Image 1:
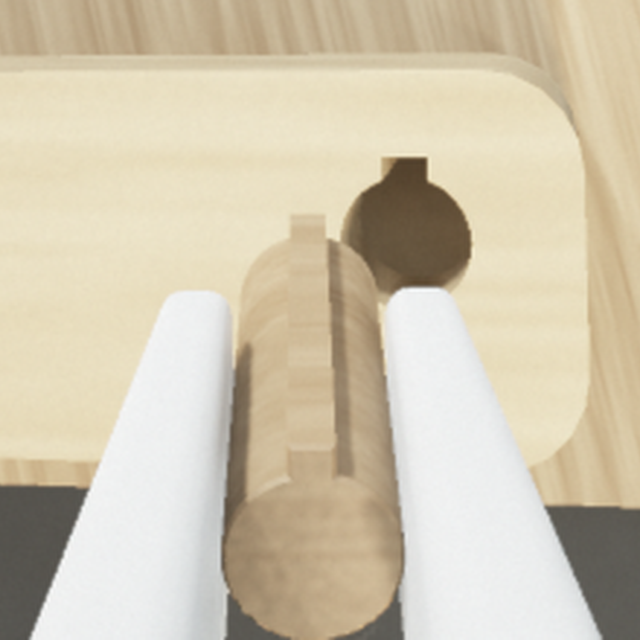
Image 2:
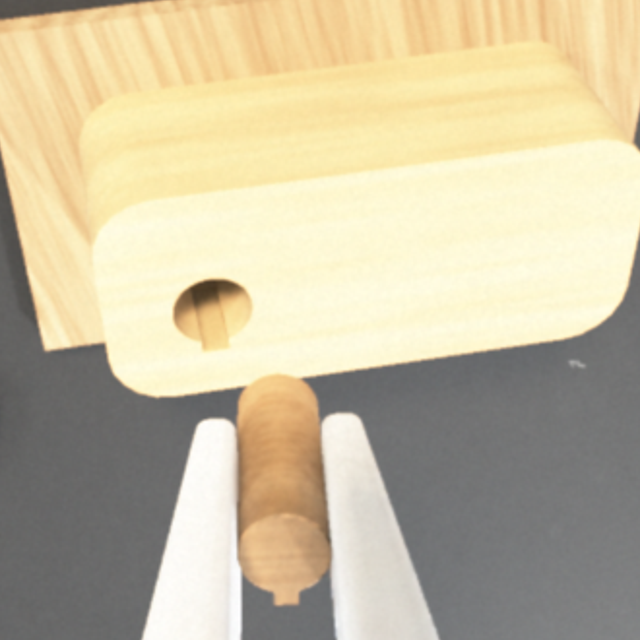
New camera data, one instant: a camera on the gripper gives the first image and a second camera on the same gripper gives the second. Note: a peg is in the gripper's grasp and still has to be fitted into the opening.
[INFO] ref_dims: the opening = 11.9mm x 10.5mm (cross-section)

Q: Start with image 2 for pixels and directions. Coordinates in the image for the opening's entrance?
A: [212, 311]

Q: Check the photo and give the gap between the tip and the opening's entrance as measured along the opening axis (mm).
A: 19.9 mm

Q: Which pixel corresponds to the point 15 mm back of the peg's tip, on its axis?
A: [280, 477]

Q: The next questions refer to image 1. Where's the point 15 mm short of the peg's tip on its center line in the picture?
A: [310, 413]

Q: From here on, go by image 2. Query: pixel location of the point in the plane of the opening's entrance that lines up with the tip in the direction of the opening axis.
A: [249, 303]

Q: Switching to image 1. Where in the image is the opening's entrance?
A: [405, 242]

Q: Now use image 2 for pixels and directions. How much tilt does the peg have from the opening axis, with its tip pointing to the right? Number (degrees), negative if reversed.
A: 6.3

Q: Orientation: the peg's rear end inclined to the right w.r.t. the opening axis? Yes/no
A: no

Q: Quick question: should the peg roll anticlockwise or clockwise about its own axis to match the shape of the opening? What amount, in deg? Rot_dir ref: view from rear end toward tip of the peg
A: anticlockwise, 1.0°

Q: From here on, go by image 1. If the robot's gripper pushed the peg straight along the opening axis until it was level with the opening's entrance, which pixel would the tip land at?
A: [345, 247]

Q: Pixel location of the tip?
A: [308, 298]

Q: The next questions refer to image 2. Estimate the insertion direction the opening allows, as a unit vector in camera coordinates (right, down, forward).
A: [-0.15, -0.68, 0.71]

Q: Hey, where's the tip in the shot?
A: [277, 407]

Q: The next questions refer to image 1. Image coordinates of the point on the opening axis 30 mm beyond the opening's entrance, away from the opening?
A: [363, 325]

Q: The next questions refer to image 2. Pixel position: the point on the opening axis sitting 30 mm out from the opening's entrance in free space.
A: [251, 478]

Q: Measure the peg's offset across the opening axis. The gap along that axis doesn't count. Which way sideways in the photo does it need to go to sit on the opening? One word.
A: left

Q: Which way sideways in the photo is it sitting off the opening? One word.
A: right

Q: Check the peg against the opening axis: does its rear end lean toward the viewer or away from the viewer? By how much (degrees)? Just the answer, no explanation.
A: toward, 15.4°

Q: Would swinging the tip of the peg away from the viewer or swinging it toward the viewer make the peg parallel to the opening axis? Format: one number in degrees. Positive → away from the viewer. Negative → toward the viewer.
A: -15.4

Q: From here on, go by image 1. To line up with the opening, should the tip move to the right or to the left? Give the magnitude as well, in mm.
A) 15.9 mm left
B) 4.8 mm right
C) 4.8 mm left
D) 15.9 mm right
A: B
